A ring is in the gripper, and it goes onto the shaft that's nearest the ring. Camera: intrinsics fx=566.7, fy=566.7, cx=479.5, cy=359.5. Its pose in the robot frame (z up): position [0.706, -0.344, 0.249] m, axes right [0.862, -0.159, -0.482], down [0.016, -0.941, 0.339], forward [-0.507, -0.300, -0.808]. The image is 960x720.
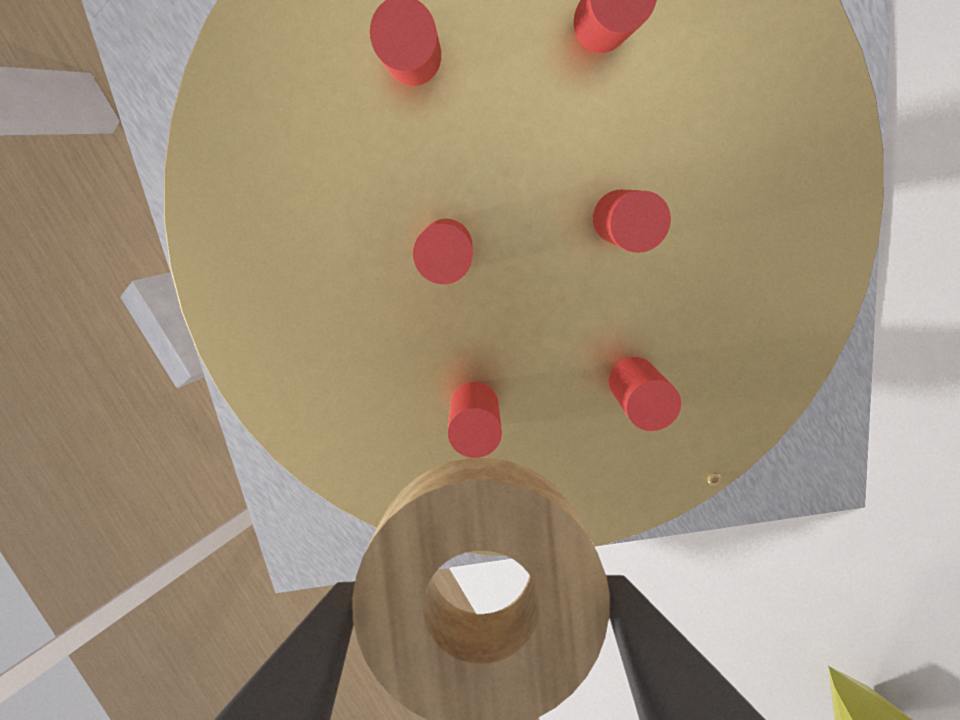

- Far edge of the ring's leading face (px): (482, 671)
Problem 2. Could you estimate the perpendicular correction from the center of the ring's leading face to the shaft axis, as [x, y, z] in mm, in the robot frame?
[-1.4, -4.9, 0.8]
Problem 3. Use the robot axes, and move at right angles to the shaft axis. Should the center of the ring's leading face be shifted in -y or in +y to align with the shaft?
-y
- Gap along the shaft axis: 76.4 mm
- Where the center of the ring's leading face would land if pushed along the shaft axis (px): (477, 419)
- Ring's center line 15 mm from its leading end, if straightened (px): (481, 617)
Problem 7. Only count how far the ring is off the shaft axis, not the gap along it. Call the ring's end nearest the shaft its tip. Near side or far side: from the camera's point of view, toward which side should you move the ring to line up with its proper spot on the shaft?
Far side
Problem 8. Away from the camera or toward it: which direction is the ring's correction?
Away from the camera.
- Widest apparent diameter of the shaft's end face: 54 px
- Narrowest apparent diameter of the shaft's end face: 49 px
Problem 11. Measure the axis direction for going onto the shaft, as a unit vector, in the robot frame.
[-0.50, 0.00, -0.87]
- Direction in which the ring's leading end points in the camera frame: [0.00, -0.06, 1.00]
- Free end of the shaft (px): (474, 433)
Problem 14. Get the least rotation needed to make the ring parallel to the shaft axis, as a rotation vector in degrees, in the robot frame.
[12, -2, -7]
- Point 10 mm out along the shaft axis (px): (475, 446)
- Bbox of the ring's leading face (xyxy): [371, 457, 589, 670]
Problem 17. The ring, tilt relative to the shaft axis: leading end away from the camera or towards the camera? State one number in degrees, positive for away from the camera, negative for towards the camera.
14
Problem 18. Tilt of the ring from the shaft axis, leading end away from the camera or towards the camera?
Away
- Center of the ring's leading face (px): (480, 565)
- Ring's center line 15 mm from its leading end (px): (481, 599)
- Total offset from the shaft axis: 5.2 mm
